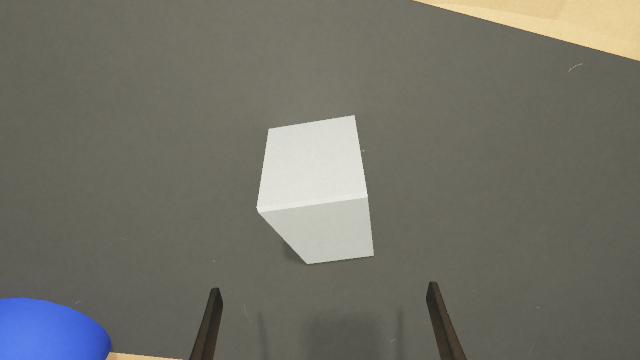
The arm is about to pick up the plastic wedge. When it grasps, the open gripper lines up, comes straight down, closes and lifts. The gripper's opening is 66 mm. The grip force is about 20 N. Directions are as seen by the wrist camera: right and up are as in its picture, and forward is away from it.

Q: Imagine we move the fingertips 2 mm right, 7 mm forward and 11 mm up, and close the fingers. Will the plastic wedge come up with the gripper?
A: No.
